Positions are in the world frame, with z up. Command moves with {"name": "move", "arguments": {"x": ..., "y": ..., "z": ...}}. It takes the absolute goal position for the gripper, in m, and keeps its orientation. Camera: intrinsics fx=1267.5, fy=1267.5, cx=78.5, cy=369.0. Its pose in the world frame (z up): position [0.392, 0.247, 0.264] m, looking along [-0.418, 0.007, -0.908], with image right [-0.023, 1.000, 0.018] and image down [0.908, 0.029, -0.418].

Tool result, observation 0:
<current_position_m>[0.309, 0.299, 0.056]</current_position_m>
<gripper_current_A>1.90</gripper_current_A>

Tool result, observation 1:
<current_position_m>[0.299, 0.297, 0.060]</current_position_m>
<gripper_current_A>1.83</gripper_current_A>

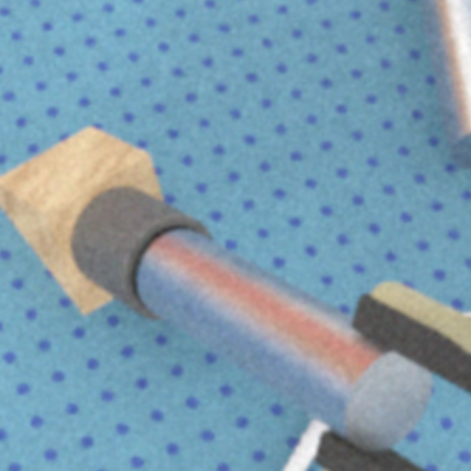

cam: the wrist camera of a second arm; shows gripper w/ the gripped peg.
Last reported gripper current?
1.83 A

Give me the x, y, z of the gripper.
[0.299, 0.297, 0.060]

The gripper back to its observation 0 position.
{"name": "move", "arguments": {"x": 0.309, "y": 0.299, "z": 0.056}}

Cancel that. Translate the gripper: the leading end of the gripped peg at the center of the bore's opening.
{"name": "move", "arguments": {"x": 0.296, "y": 0.296, "z": 0.057}}
